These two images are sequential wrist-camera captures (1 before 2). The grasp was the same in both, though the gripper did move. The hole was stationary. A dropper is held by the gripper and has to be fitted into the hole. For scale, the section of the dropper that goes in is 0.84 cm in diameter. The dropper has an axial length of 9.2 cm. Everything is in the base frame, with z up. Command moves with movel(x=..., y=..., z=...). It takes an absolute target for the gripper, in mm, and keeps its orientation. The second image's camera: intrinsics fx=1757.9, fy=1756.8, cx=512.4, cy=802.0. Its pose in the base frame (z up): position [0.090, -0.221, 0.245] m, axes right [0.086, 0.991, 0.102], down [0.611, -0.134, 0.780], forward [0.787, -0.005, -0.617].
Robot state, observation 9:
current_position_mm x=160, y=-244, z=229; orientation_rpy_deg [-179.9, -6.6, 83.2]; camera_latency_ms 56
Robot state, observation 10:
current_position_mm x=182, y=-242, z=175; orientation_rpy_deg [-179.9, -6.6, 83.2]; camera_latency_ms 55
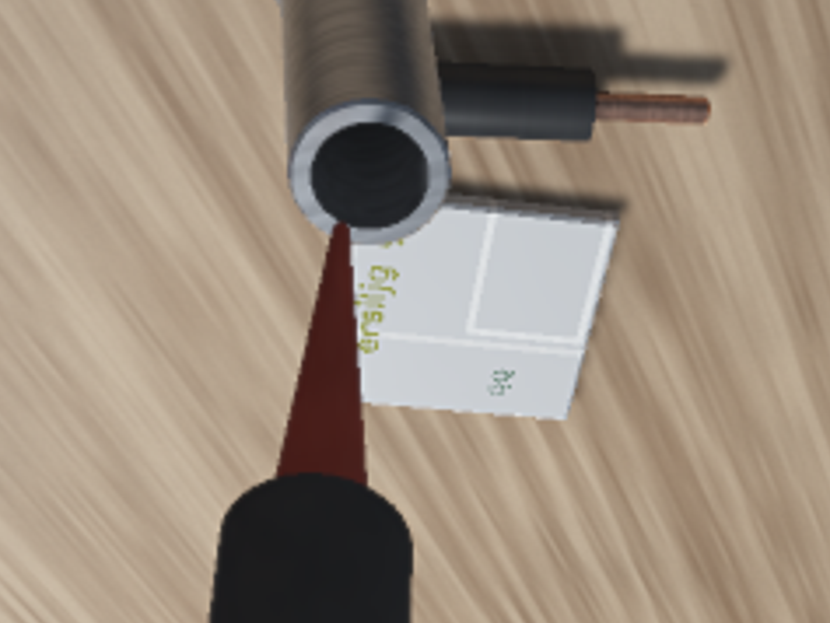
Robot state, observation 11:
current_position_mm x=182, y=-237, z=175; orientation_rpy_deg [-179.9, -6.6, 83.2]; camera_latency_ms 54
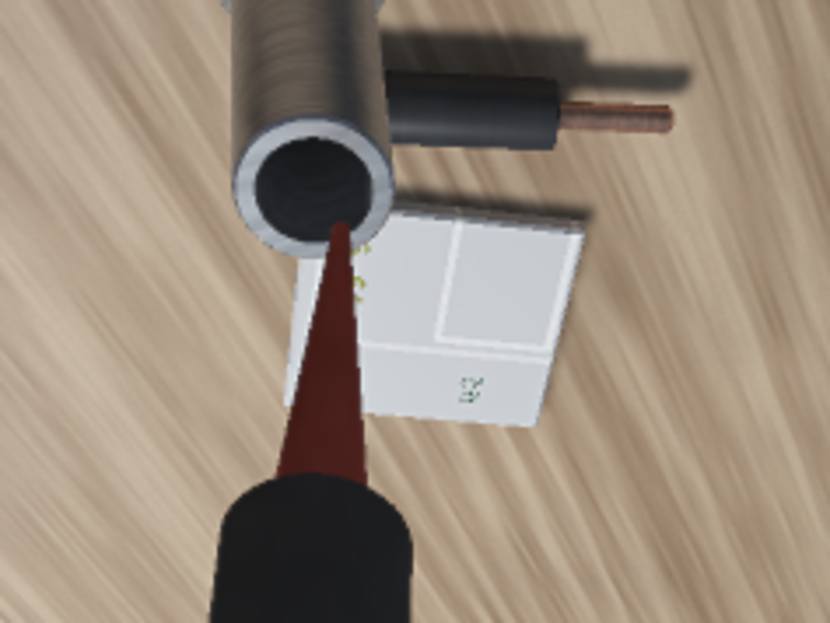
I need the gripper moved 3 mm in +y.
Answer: movel(x=182, y=-234, z=175)
